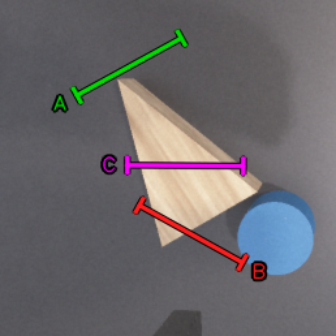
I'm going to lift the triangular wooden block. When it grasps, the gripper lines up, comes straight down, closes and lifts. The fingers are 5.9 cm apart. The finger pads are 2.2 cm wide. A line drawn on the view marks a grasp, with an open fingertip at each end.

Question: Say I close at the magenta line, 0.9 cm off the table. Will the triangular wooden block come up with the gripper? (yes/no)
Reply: no
